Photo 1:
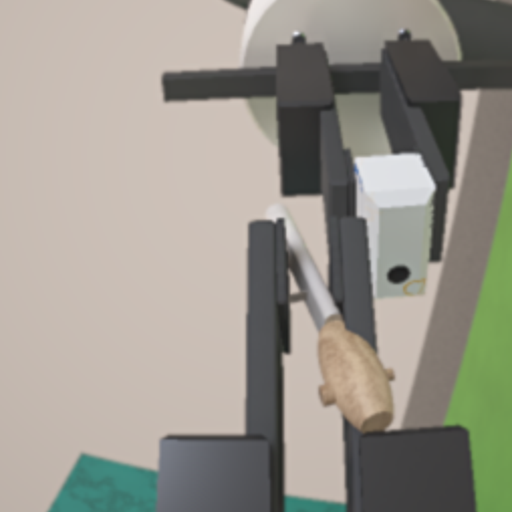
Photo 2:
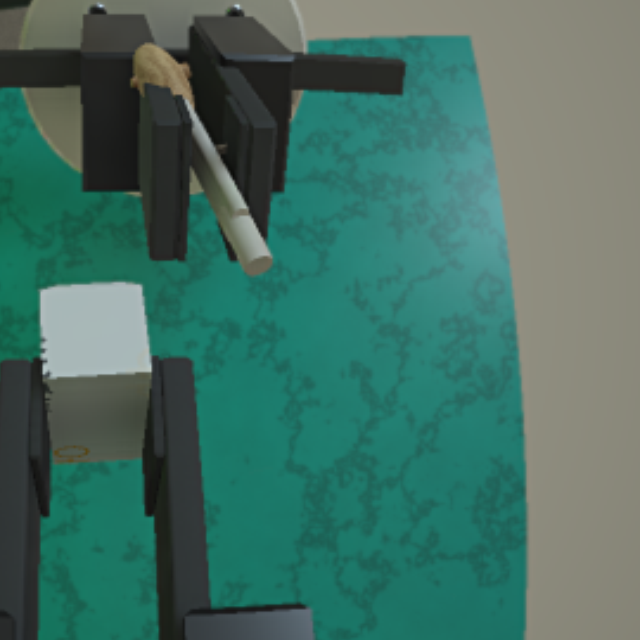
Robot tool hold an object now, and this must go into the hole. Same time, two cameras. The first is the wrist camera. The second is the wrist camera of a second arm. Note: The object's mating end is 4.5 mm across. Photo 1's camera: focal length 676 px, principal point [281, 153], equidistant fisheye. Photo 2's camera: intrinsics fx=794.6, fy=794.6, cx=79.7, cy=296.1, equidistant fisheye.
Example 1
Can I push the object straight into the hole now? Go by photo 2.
No. Swing the object's rear end 11.8° right, pivoting on its leading end. Shift the object 26.8 mm left and 13.9 mm farther from the camera. Then guide it straight in.
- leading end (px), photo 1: [276, 213]
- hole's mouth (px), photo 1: [398, 274]
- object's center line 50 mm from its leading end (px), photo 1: [373, 414]
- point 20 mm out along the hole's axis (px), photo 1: [419, 341]
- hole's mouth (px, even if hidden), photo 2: [90, 347]
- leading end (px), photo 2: [259, 266]
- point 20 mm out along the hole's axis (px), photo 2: [82, 248]
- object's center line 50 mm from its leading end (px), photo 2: [148, 58]
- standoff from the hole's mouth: 0.8 mm
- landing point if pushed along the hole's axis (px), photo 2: [260, 270]
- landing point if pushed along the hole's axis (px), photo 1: [276, 211]
